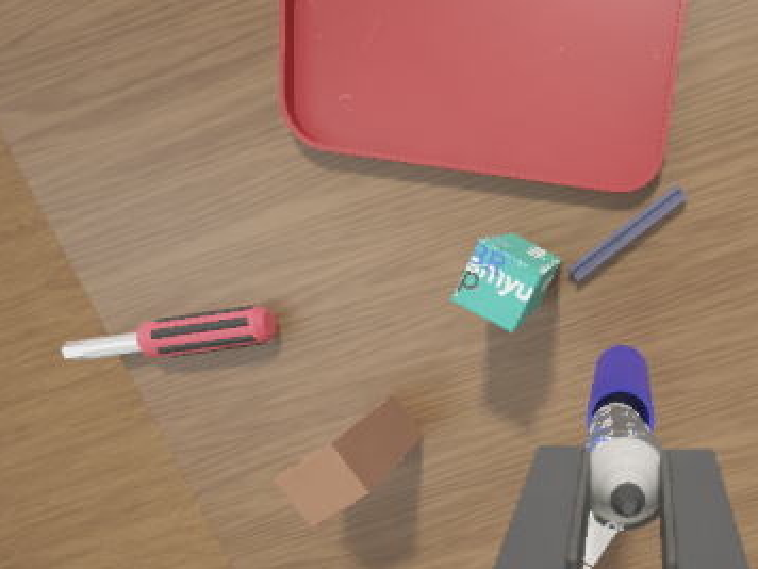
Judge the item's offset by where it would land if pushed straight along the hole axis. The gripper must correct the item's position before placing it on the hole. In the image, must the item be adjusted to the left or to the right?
To the right
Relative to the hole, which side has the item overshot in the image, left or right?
Left
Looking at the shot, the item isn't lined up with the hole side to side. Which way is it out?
Left
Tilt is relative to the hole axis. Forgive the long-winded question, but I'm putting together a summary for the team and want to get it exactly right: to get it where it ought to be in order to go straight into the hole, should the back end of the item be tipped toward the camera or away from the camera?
Away
